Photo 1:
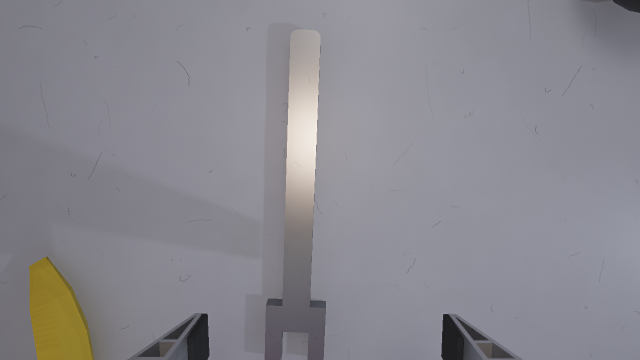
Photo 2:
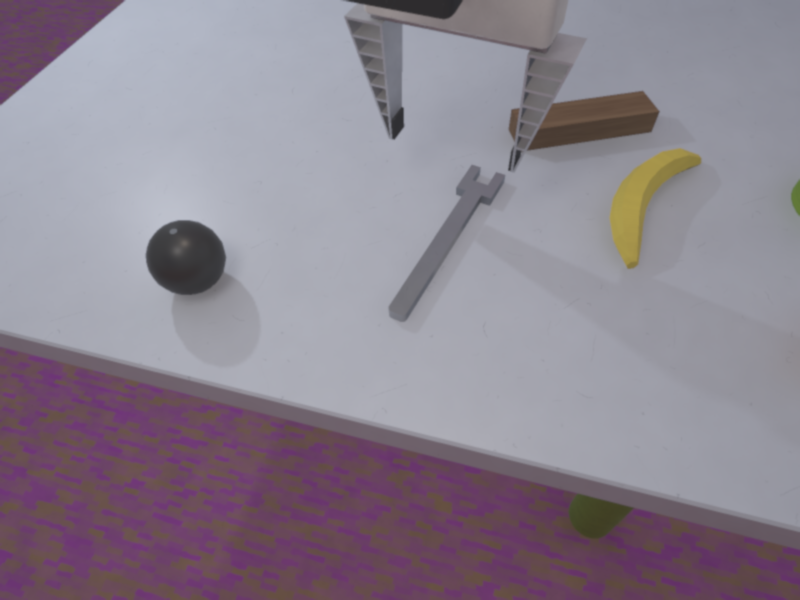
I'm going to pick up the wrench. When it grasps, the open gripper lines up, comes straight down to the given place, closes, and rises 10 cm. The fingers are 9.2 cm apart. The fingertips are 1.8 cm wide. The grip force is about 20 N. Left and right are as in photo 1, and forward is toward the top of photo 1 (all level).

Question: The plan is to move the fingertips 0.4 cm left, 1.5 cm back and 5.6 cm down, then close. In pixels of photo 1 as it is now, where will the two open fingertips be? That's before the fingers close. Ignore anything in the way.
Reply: (231, 306) and (402, 306)

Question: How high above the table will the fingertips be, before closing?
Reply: 0.3 cm

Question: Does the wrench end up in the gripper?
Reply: Yes.
